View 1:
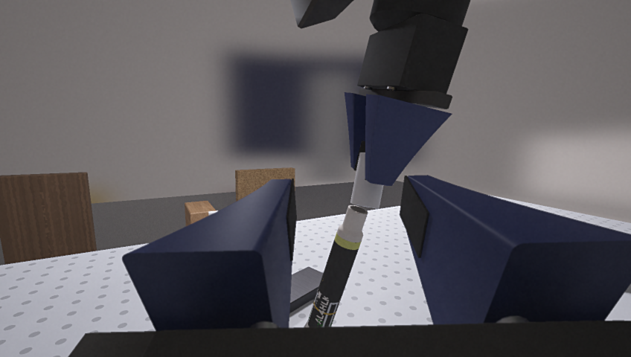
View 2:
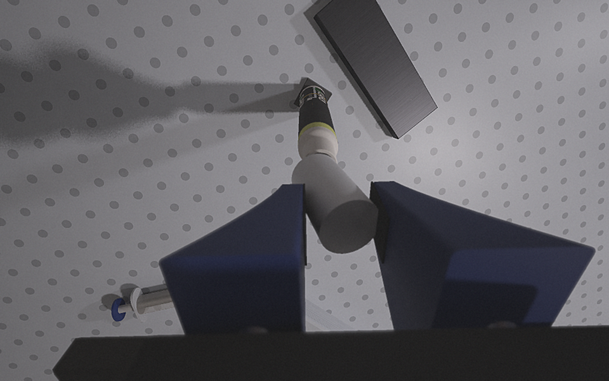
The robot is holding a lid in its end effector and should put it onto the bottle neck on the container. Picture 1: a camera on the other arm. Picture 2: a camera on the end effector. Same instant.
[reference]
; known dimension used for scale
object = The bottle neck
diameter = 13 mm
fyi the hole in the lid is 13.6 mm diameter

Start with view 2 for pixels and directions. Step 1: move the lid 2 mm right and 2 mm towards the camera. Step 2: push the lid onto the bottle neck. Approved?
Not yet. Swing the lid's rear end 16° left, pivoting on its leading end. Then make that move, and push it straight on.

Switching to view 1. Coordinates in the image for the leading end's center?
(364, 205)

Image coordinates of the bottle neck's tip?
(358, 209)

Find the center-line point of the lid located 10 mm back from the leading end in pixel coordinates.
(367, 190)

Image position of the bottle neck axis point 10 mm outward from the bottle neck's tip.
(363, 194)

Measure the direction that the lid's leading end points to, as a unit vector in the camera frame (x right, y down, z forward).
[-0.18, 0.98, 0.01]

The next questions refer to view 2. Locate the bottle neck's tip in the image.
(320, 165)

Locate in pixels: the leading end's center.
(315, 176)

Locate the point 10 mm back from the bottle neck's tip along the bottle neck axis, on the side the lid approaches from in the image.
(321, 179)

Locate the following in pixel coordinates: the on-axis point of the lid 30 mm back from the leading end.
(348, 224)

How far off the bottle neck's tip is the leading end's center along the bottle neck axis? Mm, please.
4 mm

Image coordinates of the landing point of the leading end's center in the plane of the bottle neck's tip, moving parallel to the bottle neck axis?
(314, 171)

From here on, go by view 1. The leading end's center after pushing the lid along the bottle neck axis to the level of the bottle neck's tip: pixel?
(362, 211)

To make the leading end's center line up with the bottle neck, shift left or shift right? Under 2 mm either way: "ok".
Left
